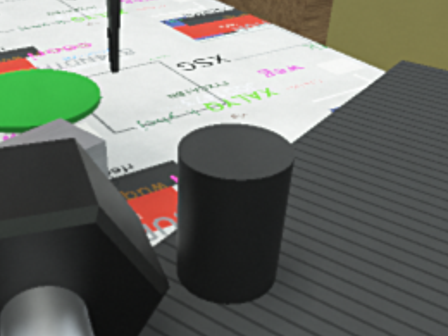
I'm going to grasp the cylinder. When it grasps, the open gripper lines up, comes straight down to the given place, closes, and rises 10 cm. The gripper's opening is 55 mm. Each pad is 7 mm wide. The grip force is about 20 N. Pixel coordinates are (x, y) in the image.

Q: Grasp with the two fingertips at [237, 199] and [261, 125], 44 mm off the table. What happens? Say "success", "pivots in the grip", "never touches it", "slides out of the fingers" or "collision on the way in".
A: collision on the way in
